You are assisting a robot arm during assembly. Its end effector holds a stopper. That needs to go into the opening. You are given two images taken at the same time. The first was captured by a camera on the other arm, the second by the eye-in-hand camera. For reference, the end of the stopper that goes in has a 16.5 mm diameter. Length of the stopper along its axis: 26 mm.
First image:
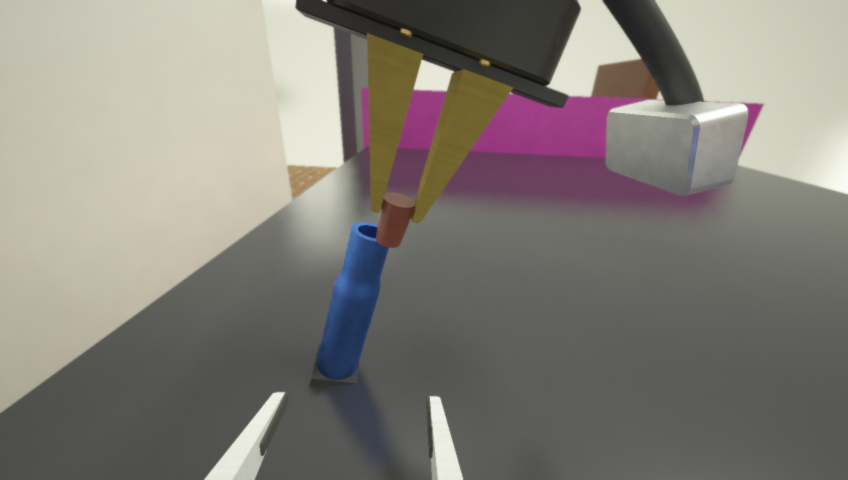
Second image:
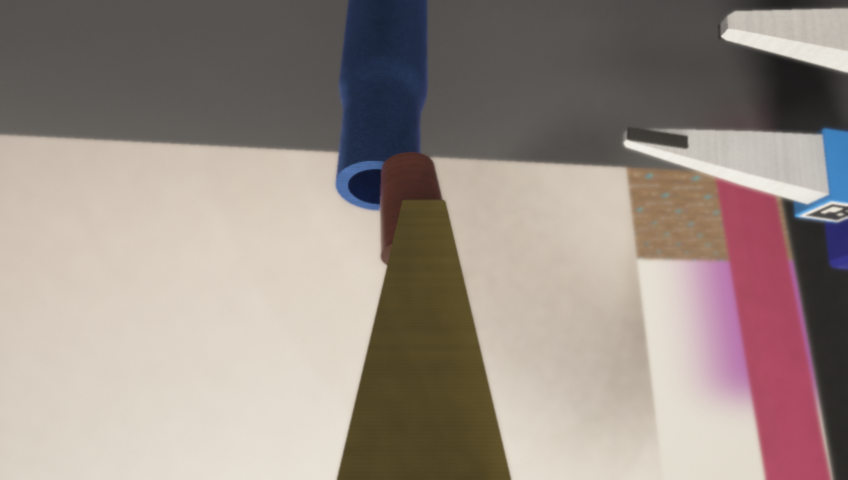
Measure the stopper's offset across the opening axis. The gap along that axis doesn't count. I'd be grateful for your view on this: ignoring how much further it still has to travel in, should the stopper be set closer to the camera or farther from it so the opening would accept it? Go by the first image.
farther

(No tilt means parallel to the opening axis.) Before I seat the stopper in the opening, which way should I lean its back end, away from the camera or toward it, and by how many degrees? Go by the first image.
Away from the camera, by 6 degrees.

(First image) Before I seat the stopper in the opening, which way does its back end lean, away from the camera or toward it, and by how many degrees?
Toward the camera, by 6 degrees.

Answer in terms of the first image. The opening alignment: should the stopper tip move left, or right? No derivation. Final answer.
Left

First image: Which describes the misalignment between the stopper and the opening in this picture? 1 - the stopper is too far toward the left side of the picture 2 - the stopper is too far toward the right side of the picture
2

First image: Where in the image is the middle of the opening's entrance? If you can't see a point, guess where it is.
[372, 231]

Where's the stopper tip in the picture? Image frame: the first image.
[388, 240]

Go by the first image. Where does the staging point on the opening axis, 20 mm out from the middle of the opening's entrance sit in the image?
[380, 199]

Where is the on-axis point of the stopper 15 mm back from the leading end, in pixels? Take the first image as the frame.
[394, 217]

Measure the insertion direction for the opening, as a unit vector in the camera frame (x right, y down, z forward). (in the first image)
[-0.30, 0.87, 0.38]

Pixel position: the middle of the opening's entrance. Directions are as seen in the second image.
[378, 187]

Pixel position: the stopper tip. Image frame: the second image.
[408, 169]

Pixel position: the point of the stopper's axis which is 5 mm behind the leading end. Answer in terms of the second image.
[409, 184]

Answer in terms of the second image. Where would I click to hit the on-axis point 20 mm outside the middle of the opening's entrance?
[374, 249]

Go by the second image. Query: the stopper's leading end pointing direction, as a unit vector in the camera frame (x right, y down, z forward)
[-0.09, -0.88, 0.47]

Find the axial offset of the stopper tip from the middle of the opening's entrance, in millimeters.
0.9

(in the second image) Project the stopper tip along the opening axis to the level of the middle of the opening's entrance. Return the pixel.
[408, 166]

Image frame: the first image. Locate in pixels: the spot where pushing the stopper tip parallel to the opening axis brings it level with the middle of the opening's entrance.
[388, 242]

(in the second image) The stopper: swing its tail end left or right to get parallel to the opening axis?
Left

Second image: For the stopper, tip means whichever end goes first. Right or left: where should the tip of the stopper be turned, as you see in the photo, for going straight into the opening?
right
